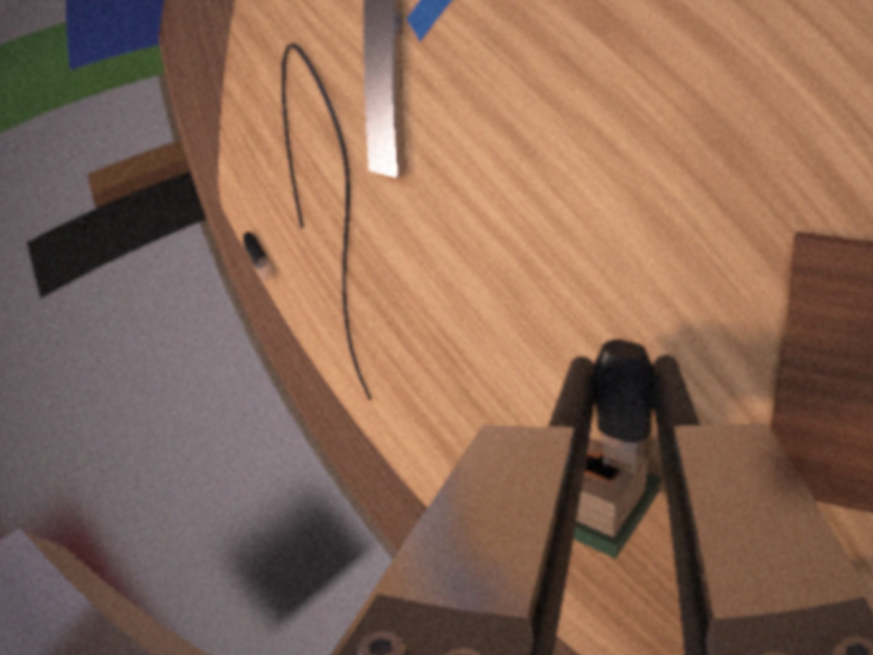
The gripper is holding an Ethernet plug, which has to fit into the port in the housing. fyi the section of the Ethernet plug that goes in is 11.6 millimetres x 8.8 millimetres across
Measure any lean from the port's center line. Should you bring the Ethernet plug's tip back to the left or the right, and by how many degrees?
The left, 1.5°
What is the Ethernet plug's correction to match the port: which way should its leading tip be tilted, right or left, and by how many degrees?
Left, 1.5 degrees
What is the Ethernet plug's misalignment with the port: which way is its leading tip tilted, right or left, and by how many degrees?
Right, 1.5 degrees
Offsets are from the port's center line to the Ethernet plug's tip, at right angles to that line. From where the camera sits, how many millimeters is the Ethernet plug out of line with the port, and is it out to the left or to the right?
8 mm, to the right
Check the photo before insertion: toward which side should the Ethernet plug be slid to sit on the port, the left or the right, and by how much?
The left, 8 mm
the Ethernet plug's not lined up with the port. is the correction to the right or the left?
to the left
